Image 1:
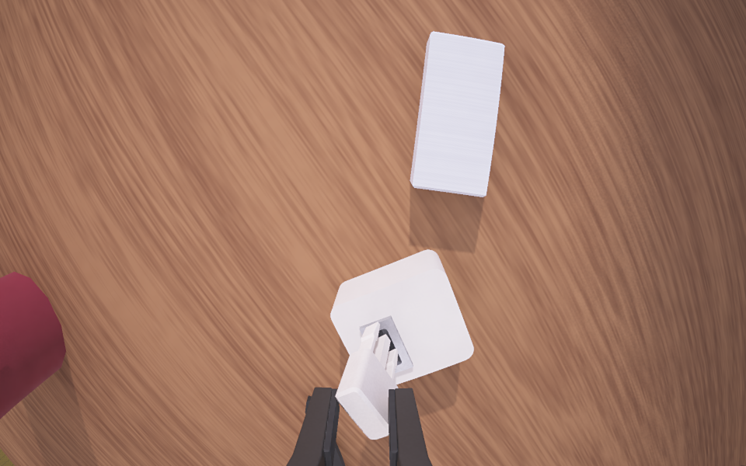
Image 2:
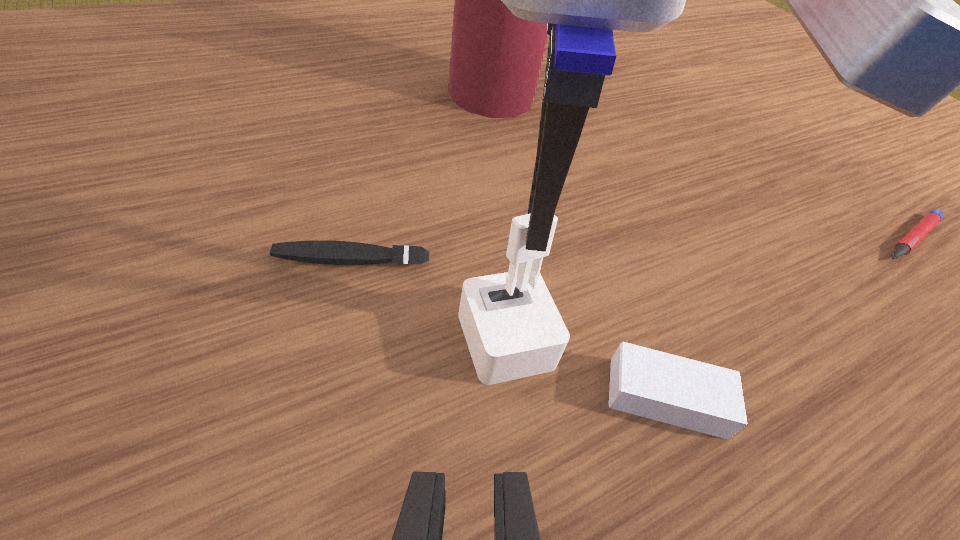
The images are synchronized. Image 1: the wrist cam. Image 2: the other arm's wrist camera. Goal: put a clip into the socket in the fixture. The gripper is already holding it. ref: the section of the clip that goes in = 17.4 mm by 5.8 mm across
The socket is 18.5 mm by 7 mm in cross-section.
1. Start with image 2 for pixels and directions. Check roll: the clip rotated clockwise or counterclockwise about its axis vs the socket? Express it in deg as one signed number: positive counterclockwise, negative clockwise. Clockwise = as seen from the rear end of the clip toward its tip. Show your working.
Across its tip, its midline runs from x=507, y=292 to x=533, y=284
Matched to the socket, that would run from x=506, y=290 to x=534, y=286
So it's rolled about 9° counterclockwise
Answer: 9
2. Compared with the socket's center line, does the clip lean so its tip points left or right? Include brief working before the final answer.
Tip at x=520, y=288
20 mm back along its center line: x=526, y=259
If it were straight, that would be at x=527, y=262
The difference has a component of 2.0 px left
At about 2.03 px/mm, that's 2.0 / 2.03 = 1.0 mm
Its rear end leans asin(1.0 / 20) = 3° that way, so its tip points right
Answer: right
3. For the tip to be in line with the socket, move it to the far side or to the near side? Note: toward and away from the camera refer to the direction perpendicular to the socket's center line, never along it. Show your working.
Image 2: tip at x=520, y=288, socket at x=505, y=294
Image 1: tip at x=382, y=339, socket at x=386, y=348
Let g be the gap along the axis, d the offset away from image 2's camera, and s the offset to the right in image 2
s ≈ 6.5 mm
In image 2 it looks 5.0 mm out along the axis: 0.64 g + 0.77 d - 0.01 s = 5.0
In image 1 it looks -2.0 mm across the axis (right is positive): -0.99 d + 0.14 s = -2.0
Solving: g = 4.4 mm, d = 2.9 mm
Answer: near side
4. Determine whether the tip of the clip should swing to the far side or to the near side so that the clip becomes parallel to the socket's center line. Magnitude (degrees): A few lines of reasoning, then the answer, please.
Tip at x=520, y=288
20 mm back along its center line: x=526, y=259
If it were straight, that would be at x=527, y=262
The difference has a component of 2.6 px to the far side
At about 1.46 px/mm, that's 2.6 / 1.46 = 1.8 mm
Its rear end leans asin(1.8 / 20) = 5° that way, so its tip points to the near side
Answer: 5° to the far side
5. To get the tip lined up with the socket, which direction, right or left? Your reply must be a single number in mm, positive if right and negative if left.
-6.5
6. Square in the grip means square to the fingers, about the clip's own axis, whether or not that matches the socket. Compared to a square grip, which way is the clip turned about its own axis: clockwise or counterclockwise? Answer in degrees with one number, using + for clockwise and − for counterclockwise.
-32
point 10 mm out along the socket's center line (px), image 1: x=386, y=361
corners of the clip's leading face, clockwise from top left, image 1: x=365, y=327, x=378, y=321, x=398, y=351, x=386, y=357
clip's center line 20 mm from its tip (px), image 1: x=375, y=368
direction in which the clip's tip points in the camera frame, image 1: [0.14, -0.26, 0.96]
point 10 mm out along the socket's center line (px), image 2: x=509, y=282
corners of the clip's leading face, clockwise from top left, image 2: x=504, y=288, x=530, y=280, x=536, y=288, x=510, y=295
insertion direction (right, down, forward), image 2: [-0.12, 0.67, 0.74]
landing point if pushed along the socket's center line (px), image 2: x=519, y=293
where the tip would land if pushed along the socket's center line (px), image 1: x=382, y=334
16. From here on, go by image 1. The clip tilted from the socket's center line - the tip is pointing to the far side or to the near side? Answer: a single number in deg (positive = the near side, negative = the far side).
2
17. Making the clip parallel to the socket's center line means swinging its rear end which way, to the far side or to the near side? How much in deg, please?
2° to the near side
